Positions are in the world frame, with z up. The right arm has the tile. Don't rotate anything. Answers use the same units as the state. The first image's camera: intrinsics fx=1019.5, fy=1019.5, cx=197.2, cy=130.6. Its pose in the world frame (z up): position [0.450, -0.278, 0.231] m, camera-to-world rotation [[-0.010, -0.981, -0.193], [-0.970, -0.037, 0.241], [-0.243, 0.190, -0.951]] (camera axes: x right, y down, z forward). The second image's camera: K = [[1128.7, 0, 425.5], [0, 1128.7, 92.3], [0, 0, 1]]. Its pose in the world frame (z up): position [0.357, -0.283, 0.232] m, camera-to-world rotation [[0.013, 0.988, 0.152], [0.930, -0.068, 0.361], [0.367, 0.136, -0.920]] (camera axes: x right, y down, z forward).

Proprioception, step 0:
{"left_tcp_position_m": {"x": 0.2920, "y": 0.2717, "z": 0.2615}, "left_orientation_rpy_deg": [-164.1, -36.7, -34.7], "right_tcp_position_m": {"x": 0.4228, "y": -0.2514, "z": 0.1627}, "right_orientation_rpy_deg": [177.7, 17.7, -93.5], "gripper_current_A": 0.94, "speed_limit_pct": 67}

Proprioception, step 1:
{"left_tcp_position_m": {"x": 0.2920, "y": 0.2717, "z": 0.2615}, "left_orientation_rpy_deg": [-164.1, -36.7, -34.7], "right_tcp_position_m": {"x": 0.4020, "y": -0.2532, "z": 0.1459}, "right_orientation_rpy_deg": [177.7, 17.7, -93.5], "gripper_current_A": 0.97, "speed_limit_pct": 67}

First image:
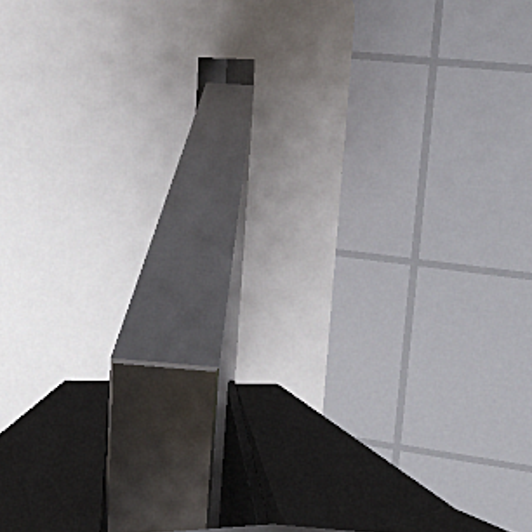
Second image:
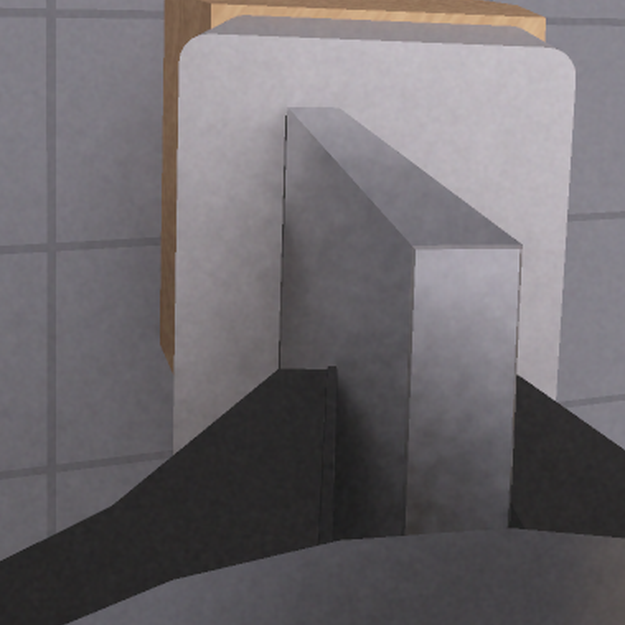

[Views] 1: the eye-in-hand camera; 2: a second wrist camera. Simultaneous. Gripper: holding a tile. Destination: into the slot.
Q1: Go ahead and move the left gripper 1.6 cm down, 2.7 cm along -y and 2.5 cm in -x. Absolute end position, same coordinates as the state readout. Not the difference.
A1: {"x": 0.2670, "y": 0.2447, "z": 0.2455}
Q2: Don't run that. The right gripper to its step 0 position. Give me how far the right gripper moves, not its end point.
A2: {"x": 0.0208, "y": 0.0018, "z": 0.0168}
